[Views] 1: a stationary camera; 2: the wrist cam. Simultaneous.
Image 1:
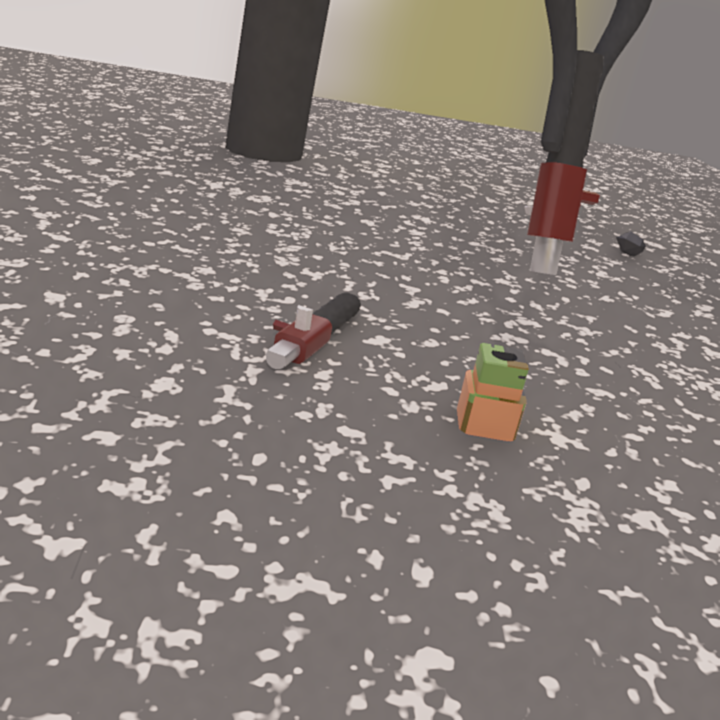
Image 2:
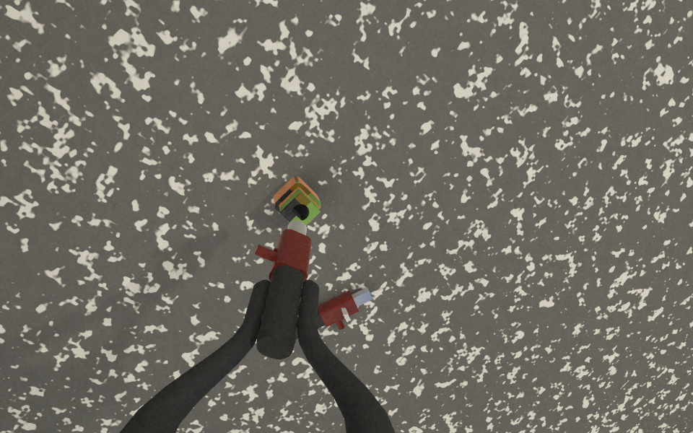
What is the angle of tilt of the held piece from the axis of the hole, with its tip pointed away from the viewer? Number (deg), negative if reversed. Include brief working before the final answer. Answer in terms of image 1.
If it were straight, the held piece would be seen about 73° from end-on
It's seen about 89° from end-on
Its rear end leans 89 - 73 = 16° away from the viewer, so its tip points toward the viewer
Answer: -16
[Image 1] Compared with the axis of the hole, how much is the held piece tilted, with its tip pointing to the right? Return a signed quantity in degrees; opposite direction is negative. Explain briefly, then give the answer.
Tip at x=543, y=272
50 mm back along its center line: x=579, y=86
If it were straight, that would be at x=596, y=85
The difference has a component of 16.1 px to the left
At about 3.96 px/mm, that's 16.1 / 3.96 = 4.1 mm
Its rear end leans asin(4.1 / 50) = 5° that way, so its tip points to the right
Answer: 5
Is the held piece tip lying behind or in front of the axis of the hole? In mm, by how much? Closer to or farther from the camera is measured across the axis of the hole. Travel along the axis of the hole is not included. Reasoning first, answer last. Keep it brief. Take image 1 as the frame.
Image 1: tip at x=543, y=272, hole at x=504, y=355
Image 2: tip at x=297, y=228, hole at x=300, y=212
Let g be the gap along the axis, d the offset away from image 1's camera, and s the offset to the right in image 1
s ≈ 4.2 mm
In image 1 it looks 24.8 mm out along the axis: 0.92 g + 0.4 d = 24.8
In image 2 it looks -3.0 mm across the axis (right is positive): -0.97 d - 0.24 s = -3.0
Solving: g = 26.1 mm, d = 2.1 mm
Answer: 2.1 mm behind
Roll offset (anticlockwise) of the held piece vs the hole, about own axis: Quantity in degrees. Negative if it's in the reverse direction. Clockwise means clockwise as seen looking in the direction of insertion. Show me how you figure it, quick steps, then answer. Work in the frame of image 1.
Across its tip, its midline runs from x=531, y=271 to x=554, y=274
Matched to the hole, that would run from x=530, y=270 to x=556, y=274
So it's rolled about 21° anticlockwise
Answer: 21
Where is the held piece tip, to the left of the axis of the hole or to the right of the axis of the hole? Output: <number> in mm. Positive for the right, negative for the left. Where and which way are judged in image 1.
4.2
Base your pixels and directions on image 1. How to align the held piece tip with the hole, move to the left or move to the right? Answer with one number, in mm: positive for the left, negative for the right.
4.2
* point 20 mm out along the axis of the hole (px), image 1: x=521, y=292
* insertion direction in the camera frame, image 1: [-0.16, 0.88, 0.44]
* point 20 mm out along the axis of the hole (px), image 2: x=305, y=228
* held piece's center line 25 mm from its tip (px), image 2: x=289, y=268
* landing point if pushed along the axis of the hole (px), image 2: x=291, y=207
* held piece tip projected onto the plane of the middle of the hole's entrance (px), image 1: x=519, y=356
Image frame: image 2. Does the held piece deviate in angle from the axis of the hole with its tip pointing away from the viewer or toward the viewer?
toward
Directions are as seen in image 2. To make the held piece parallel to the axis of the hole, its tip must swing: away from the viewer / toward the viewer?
away
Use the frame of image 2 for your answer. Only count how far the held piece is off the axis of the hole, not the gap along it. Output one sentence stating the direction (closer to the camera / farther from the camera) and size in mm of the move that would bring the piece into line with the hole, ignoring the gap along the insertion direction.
Move it 3.5 mm farther from the camera.
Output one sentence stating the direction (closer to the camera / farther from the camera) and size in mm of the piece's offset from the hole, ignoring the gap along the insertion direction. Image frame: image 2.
The piece is 3.5 mm closer to the camera.
